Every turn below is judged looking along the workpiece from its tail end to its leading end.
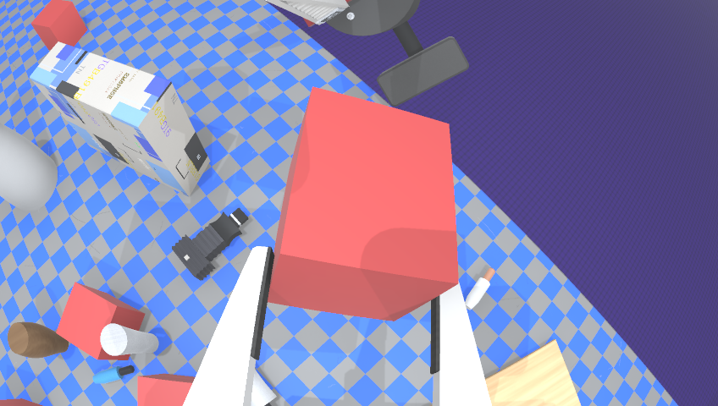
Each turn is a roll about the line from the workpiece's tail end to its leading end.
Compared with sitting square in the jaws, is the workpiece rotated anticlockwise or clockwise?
clockwise

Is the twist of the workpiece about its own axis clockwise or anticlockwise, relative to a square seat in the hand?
clockwise
